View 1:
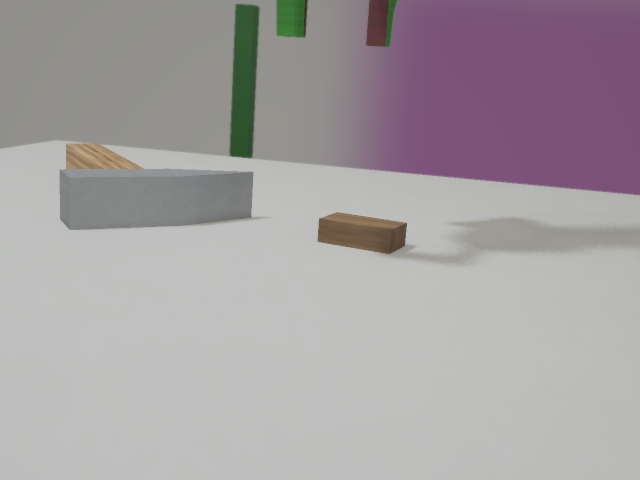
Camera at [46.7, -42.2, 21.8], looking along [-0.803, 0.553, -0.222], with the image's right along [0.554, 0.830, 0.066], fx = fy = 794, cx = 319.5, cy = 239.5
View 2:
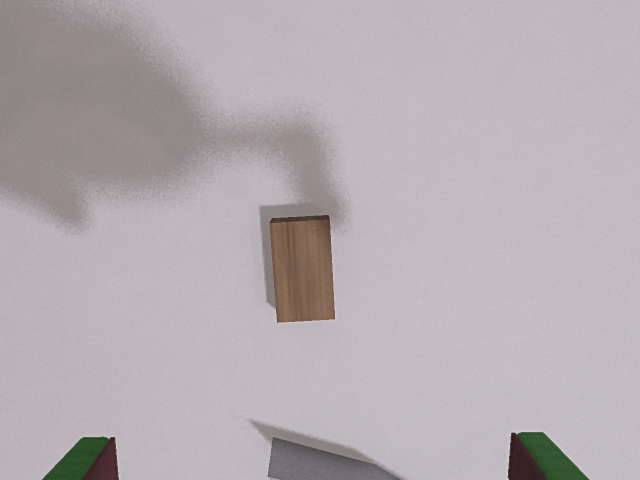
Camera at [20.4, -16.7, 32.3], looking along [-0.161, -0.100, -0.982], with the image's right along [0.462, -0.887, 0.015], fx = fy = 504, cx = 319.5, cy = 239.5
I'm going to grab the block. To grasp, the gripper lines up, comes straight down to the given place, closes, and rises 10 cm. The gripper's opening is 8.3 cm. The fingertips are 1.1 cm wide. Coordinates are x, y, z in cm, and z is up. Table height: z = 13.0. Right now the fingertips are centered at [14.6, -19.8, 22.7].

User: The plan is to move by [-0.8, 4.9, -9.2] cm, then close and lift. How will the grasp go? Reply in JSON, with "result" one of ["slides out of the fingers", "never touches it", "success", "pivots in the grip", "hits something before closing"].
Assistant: {"result": "hits something before closing"}

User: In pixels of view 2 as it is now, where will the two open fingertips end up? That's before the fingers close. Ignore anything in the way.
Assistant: [82, 275] and [298, 274]

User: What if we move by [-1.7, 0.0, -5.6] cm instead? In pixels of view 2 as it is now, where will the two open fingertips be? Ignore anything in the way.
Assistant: [161, 395] and [417, 393]

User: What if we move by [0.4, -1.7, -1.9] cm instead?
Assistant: [217, 426] and [546, 422]

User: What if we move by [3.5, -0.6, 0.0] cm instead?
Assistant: [213, 329] and [623, 326]

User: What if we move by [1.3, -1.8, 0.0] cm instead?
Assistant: [219, 445] and [610, 441]

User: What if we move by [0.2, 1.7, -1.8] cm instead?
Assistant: [84, 376] and [424, 372]

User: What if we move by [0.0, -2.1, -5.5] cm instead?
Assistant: [243, 381] and [499, 378]
